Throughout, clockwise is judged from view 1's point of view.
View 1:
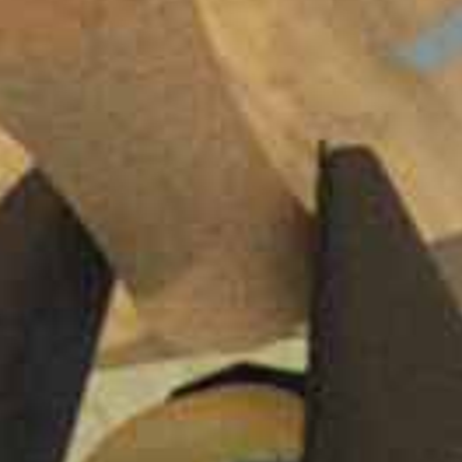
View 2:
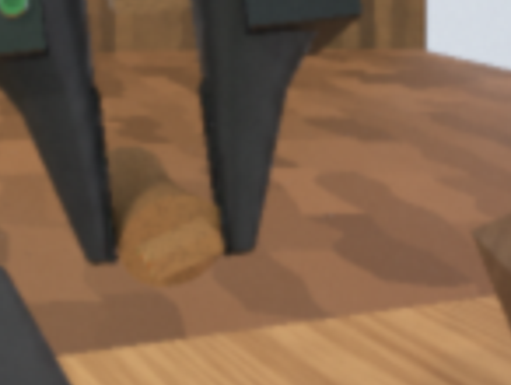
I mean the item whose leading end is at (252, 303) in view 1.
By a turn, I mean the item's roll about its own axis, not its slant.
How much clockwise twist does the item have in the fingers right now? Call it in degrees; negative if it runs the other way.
15.8
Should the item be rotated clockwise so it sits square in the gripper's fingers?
no
